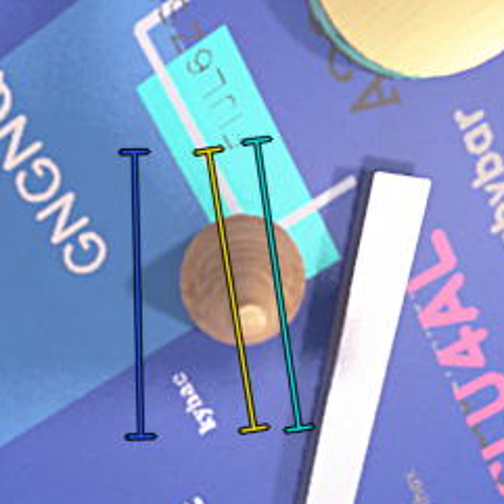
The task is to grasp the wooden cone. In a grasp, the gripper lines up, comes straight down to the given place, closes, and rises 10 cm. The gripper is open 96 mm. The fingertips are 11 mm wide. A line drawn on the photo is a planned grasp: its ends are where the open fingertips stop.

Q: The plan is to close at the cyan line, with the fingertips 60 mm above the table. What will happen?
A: A finger catches its edge, and pushes it aside.
